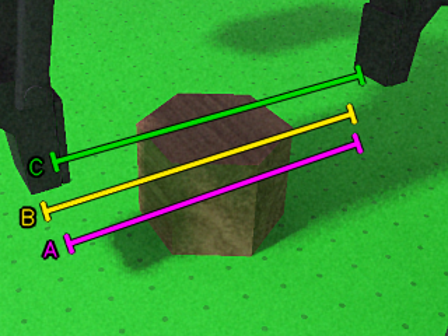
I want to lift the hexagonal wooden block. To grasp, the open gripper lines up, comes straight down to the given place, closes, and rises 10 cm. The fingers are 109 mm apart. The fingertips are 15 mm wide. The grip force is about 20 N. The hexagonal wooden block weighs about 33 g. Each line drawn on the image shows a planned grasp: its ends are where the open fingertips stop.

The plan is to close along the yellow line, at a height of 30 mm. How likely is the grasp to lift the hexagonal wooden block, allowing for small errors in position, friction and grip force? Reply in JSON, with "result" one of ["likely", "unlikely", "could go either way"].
{"result": "likely"}
